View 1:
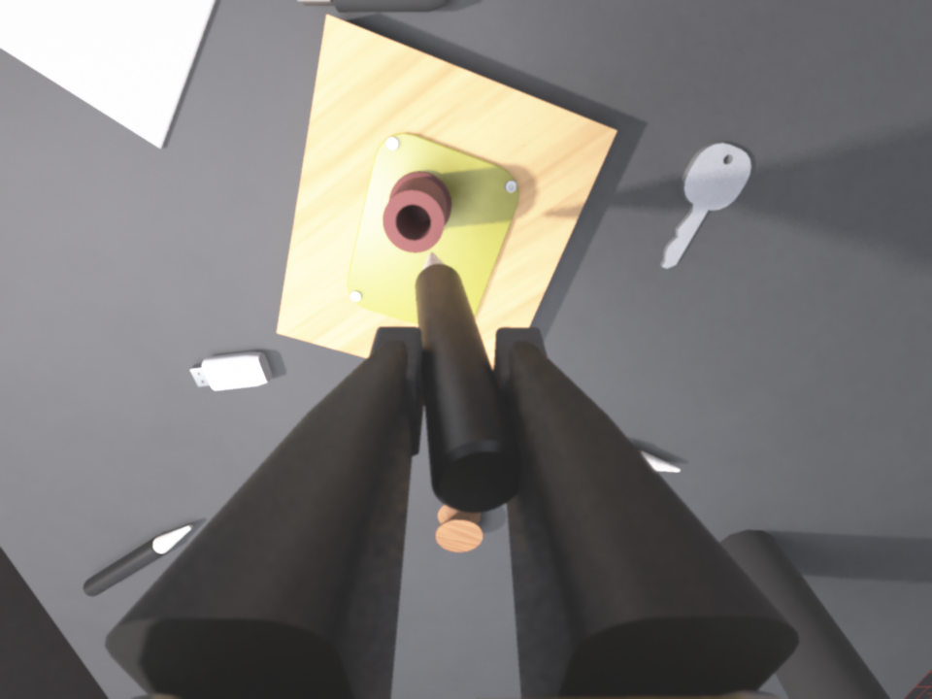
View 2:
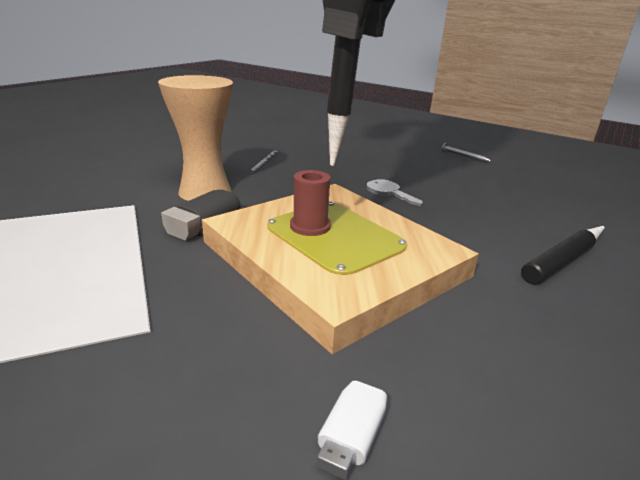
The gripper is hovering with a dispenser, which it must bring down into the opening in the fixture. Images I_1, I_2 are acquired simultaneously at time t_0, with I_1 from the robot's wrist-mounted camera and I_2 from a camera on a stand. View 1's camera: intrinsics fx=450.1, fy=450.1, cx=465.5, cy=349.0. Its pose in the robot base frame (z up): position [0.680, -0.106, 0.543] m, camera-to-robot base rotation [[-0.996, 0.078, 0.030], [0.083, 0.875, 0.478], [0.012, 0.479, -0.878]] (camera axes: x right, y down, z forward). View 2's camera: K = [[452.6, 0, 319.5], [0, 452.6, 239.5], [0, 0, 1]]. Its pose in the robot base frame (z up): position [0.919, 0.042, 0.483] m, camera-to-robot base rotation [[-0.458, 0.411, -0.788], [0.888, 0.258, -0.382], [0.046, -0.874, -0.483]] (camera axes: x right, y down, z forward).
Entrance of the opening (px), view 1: (413, 222)
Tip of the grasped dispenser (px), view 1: (432, 255)
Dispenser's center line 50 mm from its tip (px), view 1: (445, 317)
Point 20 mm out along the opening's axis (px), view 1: (407, 238)
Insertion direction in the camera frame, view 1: [-0.01, -0.48, 0.88]
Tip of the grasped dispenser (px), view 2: (332, 164)
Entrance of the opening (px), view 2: (312, 176)
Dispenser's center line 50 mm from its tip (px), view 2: (343, 72)
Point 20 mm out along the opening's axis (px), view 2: (313, 142)
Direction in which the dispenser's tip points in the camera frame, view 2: [-0.11, 0.91, 0.39]
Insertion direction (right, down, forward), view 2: [-0.05, 0.87, 0.48]
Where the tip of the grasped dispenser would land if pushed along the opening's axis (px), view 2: (331, 177)
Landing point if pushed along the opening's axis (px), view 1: (433, 249)
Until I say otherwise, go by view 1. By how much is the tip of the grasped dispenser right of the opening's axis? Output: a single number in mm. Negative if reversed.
8.9
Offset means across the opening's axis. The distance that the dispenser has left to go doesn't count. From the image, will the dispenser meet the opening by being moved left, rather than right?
Yes
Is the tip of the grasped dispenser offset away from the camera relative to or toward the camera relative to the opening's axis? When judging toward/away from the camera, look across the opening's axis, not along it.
Away
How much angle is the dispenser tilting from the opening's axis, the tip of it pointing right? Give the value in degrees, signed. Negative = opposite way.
-7
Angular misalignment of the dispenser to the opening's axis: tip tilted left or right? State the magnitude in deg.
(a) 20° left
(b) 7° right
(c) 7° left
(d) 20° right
c
